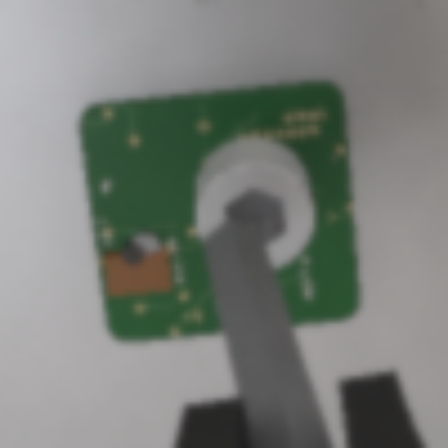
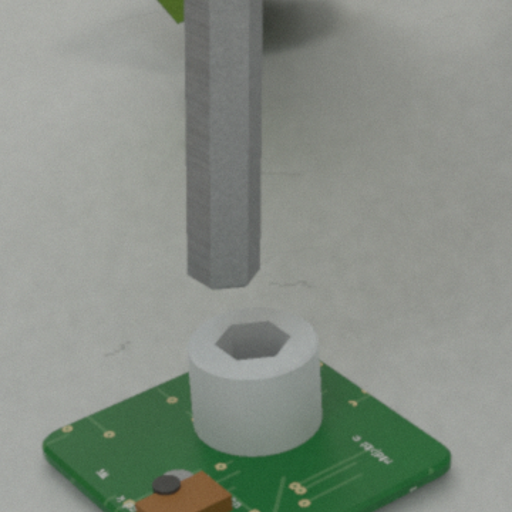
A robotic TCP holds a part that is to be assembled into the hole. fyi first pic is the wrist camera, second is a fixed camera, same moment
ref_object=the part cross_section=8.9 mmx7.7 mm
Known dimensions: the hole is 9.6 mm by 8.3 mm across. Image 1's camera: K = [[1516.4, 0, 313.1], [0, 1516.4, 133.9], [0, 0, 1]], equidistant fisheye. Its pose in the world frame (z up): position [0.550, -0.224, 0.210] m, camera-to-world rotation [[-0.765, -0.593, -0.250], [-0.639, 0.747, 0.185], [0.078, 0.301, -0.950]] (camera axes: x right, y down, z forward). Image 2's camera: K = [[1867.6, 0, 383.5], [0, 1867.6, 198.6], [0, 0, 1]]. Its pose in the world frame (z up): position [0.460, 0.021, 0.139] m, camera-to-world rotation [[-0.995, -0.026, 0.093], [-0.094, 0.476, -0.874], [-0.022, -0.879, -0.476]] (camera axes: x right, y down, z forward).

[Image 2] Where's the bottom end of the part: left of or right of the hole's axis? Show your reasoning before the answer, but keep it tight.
Leading end at (223, 275), hole at (252, 340)
Gap along the axis ≈ 10.5 mm
Pushed straight in, it lands at (229, 348)
Its miss has a component of 24.2 px left
Scale that way ≈ 8.14 px/mm
Offset = 24.2 / 8.14 = 3.0 mm
Final answer: Left
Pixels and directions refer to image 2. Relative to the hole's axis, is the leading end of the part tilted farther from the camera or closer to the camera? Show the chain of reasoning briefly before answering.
Leading end at (223, 275)
30 mm back along its center line: (223, 41)
If it were straight, that would be at (207, 46)
The difference has a component of 4.2 px farther from the camera
At about 3.54 px/mm, that's 4.2 / 3.54 = 1.2 mm
Its tail end leans asin(1.2 / 30) = 2° that way, so its leading end points closer to the camera
Final answer: Closer
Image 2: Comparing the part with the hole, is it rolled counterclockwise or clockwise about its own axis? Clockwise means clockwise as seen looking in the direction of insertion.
Counterclockwise
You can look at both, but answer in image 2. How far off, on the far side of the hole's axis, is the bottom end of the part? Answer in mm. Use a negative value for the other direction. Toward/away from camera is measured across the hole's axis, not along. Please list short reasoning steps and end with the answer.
Image 2: leading end at (223, 275), hole at (252, 340)
Image 1: leading end at (233, 247), hole at (255, 219)
Let g be the gap along the axis, d the offset away from image 2's camera, and s the offset to the right in image 2
s ≈ -3.0 mm
In image 2 it looks 8.0 mm out along the axis: 0.84 g + 0.54 d = 8.0
In image 1 it looks 3.4 mm out along the axis: 0.36 g - 0.77 d + 0.52 s = 3.4
Solving: g = 10.5 mm, d = -1.5 mm
Final answer: -1.5
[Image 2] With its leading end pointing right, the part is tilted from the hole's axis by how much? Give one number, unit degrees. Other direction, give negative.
-4
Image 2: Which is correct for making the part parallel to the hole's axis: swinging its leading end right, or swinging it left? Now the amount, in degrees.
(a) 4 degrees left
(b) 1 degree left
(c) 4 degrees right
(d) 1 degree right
c
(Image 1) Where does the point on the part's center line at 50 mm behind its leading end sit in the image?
(284, 426)
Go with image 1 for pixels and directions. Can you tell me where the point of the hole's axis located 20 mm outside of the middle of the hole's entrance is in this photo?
(262, 275)
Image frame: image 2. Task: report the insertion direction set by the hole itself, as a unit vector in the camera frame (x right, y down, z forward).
[0.02, 0.88, 0.48]
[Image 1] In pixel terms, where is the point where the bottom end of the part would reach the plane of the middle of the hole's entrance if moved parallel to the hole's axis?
(231, 219)
